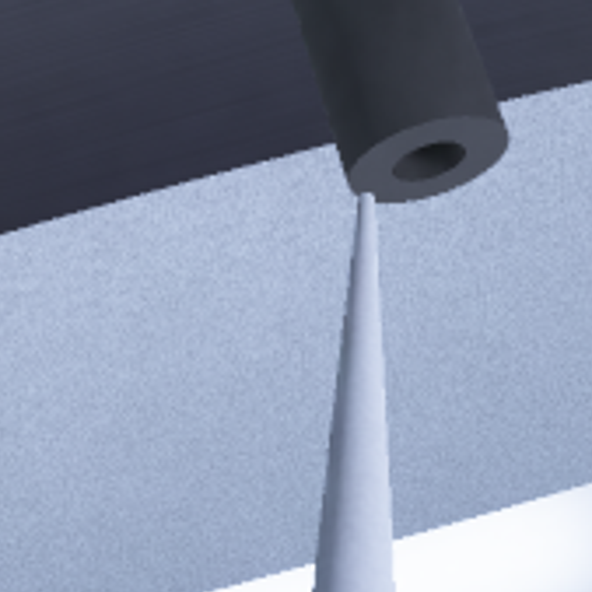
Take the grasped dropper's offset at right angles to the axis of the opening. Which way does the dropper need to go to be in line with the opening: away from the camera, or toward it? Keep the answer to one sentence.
It needs to go away from the camera.
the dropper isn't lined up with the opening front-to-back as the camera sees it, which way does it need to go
back, away from the camera
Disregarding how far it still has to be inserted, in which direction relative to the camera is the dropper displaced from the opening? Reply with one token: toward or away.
toward
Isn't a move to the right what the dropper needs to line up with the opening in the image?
Yes
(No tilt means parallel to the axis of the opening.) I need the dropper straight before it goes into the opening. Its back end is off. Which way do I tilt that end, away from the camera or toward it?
Away from the camera.
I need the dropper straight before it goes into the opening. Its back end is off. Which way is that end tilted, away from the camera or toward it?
Toward the camera.
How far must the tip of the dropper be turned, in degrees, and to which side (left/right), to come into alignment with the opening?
13 degrees, left
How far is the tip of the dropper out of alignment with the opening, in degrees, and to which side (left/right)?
13 degrees, right
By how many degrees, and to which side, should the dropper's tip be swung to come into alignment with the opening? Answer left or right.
13 degrees, left
